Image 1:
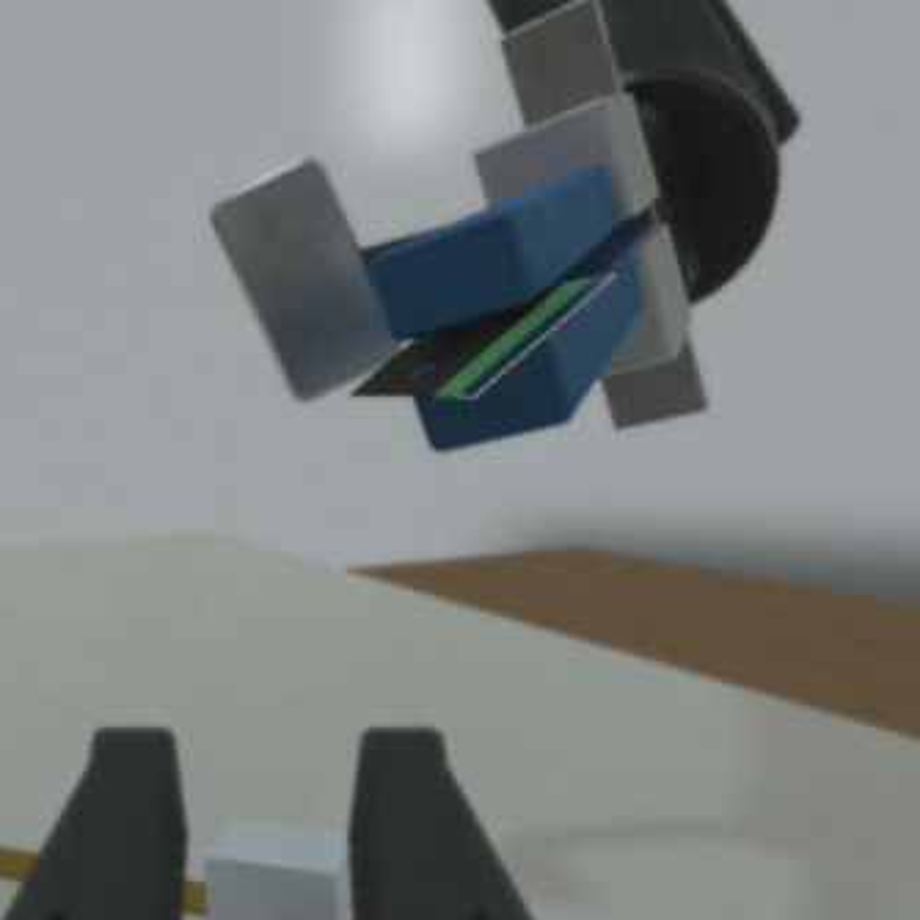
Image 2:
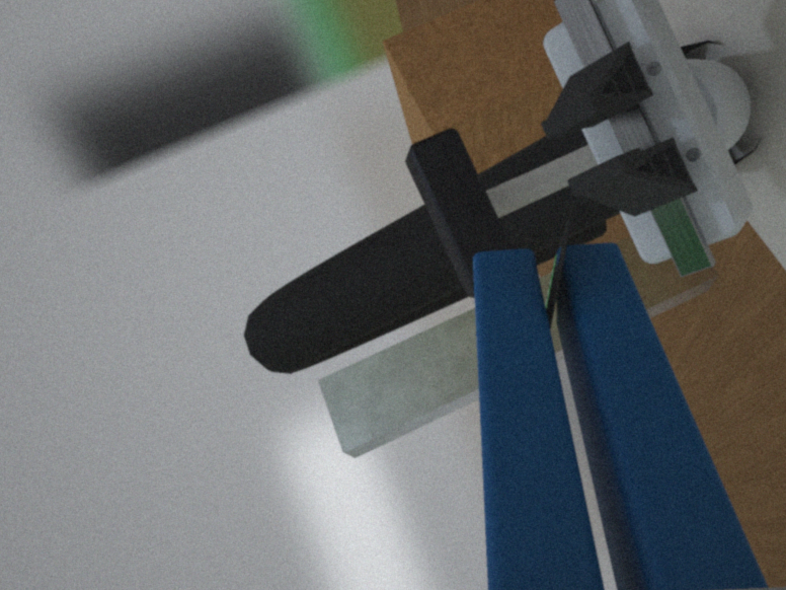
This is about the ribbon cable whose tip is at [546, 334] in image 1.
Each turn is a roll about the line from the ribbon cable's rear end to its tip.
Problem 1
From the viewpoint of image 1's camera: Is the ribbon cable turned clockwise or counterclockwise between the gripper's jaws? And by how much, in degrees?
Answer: counterclockwise, 16°
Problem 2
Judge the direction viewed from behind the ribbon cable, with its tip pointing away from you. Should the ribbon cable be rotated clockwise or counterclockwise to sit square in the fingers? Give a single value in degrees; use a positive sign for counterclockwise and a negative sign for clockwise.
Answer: 16
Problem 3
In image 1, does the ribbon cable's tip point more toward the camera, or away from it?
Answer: toward
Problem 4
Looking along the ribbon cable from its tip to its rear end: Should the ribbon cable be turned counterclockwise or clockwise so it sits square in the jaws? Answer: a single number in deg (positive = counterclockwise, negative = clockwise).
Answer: -16
